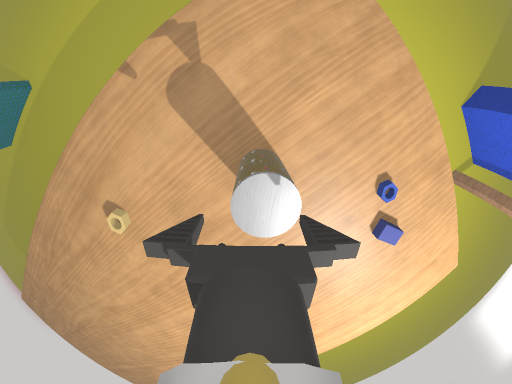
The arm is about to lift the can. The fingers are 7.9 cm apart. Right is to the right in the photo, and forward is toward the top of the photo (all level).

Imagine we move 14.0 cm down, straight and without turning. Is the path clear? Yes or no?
No
